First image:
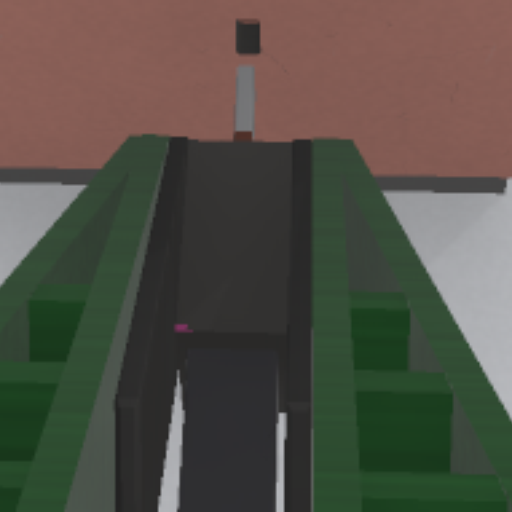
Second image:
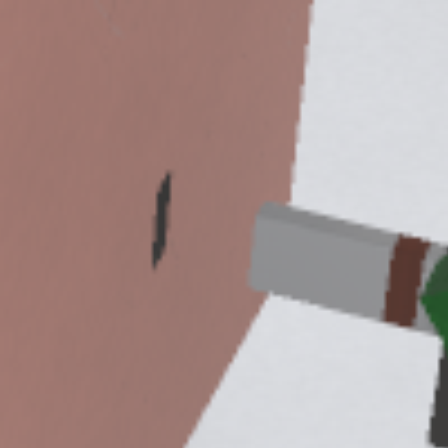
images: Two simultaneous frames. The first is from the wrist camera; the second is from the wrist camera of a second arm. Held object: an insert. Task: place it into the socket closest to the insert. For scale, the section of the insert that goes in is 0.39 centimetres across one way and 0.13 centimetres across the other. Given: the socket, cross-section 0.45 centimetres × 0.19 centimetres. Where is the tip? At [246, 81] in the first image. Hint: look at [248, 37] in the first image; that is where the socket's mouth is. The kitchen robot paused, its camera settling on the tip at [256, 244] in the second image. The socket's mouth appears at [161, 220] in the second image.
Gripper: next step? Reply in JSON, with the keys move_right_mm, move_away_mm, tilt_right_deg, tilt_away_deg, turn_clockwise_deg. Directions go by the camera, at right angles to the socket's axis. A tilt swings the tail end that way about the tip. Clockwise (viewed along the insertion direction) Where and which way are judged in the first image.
{"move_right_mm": 0.0, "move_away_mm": 0.0, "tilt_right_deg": 0, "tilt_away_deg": 0, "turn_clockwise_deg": 0}
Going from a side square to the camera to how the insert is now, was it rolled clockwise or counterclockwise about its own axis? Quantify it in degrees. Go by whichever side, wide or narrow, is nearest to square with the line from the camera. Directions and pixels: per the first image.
Counterclockwise, 2°
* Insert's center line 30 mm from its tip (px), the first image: [230, 462]
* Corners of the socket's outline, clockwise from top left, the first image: [235, 18], [260, 18], [260, 55], [236, 55]
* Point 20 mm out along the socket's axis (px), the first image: [238, 264]
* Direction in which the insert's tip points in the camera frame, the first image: [0.04, -0.72, 0.70]
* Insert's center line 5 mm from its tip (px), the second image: [369, 272]
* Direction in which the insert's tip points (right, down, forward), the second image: [-0.93, -0.27, 0.26]
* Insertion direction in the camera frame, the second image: [-0.93, -0.27, 0.26]
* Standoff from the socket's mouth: 0.004 m
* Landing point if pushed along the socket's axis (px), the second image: [161, 220]
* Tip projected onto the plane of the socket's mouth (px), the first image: [248, 37]
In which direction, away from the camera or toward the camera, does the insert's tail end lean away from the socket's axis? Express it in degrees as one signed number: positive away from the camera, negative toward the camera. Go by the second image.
0
